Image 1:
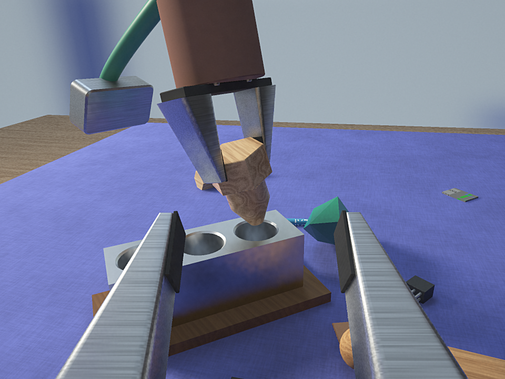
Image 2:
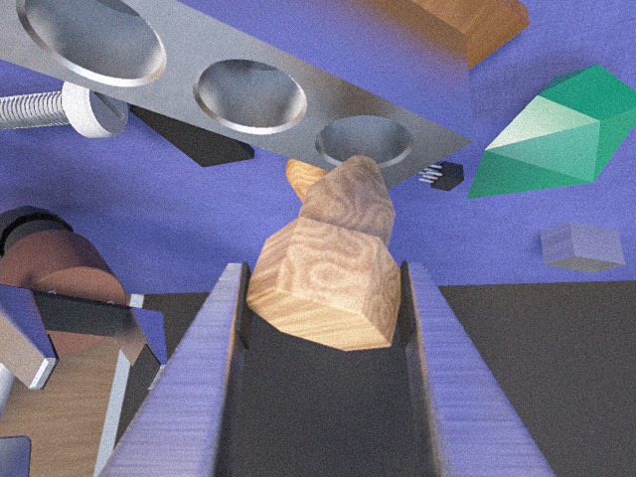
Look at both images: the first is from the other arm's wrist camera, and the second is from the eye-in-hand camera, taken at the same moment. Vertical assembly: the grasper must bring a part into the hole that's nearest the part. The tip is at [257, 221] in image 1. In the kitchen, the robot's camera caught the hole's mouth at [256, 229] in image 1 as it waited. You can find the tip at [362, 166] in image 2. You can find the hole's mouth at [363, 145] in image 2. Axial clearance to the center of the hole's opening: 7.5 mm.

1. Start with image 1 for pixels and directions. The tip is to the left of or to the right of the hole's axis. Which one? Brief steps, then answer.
Tip at [257, 221], hole at [256, 229]
Gap along the axis ≈ 7.5 mm
Pushed straight in, it lands at [257, 229]
Its miss has a component of 1.3 px to the right
Scale that way ≈ 1.31 px/mm
Offset = 1.3 / 1.31 = 1.0 mm
Final answer: Right

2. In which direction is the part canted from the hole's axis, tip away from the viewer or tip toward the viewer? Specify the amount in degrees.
5° away

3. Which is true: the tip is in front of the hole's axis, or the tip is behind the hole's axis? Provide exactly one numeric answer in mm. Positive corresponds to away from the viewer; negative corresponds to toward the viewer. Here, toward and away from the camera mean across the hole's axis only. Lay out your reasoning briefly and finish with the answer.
Image 1: tip at [257, 221], hole at [256, 229]
Image 2: tip at [362, 166], hole at [363, 145]
Let g be the gap along the axis, d the offset away from image 1's camera, and s the offset to the right in image 1
s ≈ 1.0 mm
In image 1 it looks 6.2 mm out along the axis: 0.88 g + 0.48 d = 6.2
In image 2 it looks -0.2 mm across the axis (right is positive): 0.86 d + 0.52 s = -0.2
Solving: g = 7.5 mm, d = -0.8 mm
Final answer: -0.8
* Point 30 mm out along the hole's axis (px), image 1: [254, 193]
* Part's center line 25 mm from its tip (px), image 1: [247, 193]
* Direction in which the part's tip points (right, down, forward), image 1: [0.29, 0.84, 0.46]
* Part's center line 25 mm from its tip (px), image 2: [344, 224]
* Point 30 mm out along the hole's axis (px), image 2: [361, 224]
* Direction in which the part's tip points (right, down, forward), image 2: [0.28, -0.84, 0.46]
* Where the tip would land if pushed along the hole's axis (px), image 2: [362, 147]
